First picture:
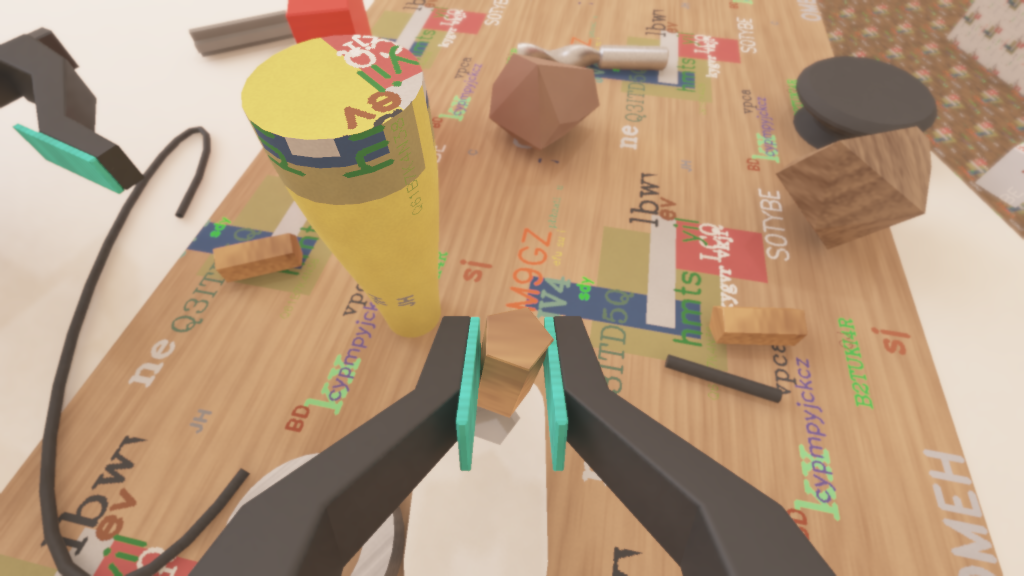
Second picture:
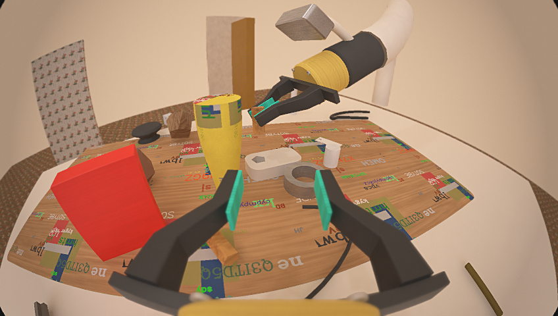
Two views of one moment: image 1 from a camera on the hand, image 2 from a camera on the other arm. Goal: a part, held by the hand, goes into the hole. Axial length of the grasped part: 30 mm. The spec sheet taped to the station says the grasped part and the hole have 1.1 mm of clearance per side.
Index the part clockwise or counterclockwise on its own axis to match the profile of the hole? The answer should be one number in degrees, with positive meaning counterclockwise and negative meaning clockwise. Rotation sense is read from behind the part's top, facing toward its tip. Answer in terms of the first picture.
-1
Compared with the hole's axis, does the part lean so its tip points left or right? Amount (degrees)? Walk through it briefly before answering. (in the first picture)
Tip at (500, 389)
30 mm back along its center line: (517, 336)
If it were straight, that would be at (497, 334)
The difference has a component of 19.7 px right
At about 4.9 px/mm, that's 19.7 / 4.9 = 4.0 mm
Its top leans asin(4.0 / 30) = 8° that way, so its tip points left
Final answer: left, 8°
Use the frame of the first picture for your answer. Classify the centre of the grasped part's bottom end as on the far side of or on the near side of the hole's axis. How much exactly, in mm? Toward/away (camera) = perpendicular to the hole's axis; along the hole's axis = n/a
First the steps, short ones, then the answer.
The first picture: tip at (500, 389), hole at (492, 417)
The second picture: tip at (259, 133), hole at (258, 159)
Let g be the gap along the axis, d the offset away from the first picture's camera, and s the offset to the right in the first picture
s ≈ 2.9 mm
In the first picture it looks 6.7 mm out along the axis: 0.31 g + 0.95 d - 0.03 s = 6.7
In the second picture it looks 30.3 mm out along the axis: 0.86 g - 0.22 d + 0.46 s = 30.3
Solving: g = 32.8 mm, d = -3.6 mm
Final answer: near side, 3.6 mm
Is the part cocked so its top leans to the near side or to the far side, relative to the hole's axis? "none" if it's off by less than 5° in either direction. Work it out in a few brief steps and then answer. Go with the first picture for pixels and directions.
Tip at (500, 389)
30 mm back along its center line: (517, 336)
If it were straight, that would be at (497, 334)
The difference has a component of 3.0 px to the near side
At about 4.36 px/mm, that's 3.0 / 4.36 = 0.7 mm
Its top leans asin(0.7 / 30) = 1° that way, so its tip points to the far side
Final answer: none
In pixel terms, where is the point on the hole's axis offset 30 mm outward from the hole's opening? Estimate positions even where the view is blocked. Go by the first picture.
(488, 381)
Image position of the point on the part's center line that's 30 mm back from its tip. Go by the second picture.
(258, 107)
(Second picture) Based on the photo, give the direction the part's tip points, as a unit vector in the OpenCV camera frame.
[0.03, 0.92, 0.39]
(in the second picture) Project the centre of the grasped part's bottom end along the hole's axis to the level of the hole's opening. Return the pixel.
(260, 157)
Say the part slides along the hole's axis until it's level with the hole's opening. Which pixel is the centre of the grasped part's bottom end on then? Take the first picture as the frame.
(502, 427)
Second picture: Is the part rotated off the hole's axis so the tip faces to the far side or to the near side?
near side
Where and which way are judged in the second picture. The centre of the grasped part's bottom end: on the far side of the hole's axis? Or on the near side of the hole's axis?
far side
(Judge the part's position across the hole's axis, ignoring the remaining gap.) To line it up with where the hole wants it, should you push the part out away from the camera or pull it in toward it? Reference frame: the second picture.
Pull in
